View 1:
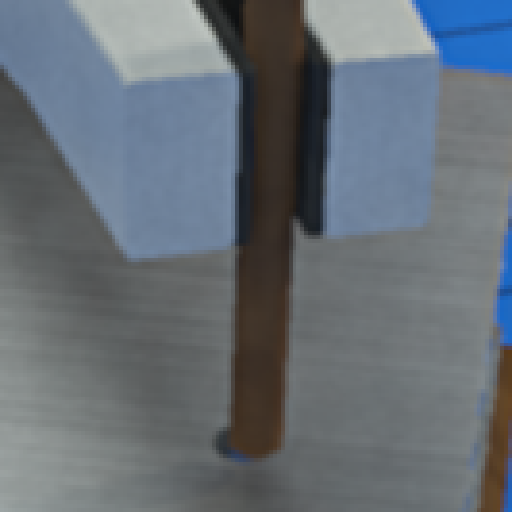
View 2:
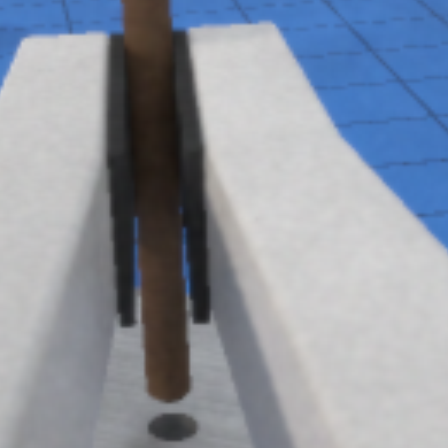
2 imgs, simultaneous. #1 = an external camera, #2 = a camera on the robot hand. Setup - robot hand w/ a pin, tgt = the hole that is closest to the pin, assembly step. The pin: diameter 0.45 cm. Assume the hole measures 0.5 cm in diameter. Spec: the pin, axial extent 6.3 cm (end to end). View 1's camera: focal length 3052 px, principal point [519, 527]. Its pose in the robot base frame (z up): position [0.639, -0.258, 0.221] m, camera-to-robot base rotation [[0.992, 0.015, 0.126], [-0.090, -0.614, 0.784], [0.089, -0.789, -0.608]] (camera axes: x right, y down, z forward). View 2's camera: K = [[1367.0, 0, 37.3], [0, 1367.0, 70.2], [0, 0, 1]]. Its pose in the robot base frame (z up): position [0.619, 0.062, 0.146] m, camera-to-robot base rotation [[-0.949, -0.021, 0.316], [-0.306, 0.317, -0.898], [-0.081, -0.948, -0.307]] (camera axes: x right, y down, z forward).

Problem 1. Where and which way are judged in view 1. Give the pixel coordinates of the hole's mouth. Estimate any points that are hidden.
[242, 443]

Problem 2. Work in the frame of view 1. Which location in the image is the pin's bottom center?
[255, 448]

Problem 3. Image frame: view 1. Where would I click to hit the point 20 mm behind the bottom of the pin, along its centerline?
[265, 242]

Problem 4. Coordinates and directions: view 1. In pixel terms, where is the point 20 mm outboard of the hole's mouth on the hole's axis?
[250, 239]

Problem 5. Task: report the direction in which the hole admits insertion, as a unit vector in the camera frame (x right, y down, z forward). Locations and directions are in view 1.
[-0.09, 0.79, 0.61]

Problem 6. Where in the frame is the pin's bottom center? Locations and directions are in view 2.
[169, 394]

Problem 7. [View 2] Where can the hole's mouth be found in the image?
[173, 426]

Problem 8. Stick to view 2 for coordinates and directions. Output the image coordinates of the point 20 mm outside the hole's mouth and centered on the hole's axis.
[162, 242]

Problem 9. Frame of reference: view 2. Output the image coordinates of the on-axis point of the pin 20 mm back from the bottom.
[158, 212]

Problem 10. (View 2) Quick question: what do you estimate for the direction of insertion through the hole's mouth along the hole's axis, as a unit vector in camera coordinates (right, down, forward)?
[0.08, 0.95, 0.31]

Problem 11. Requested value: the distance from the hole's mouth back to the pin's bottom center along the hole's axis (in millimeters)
2

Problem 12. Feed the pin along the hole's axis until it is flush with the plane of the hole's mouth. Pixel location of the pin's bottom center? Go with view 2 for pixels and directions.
[169, 409]

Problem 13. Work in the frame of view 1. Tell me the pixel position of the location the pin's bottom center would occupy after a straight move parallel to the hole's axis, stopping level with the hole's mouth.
[255, 464]

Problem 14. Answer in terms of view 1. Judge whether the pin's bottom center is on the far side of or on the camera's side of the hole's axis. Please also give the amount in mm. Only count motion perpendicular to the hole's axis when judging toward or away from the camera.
3 mm to the camera's side

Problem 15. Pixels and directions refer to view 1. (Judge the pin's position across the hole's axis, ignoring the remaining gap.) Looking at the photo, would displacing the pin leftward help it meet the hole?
Yes

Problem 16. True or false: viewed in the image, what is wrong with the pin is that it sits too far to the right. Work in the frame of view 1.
True
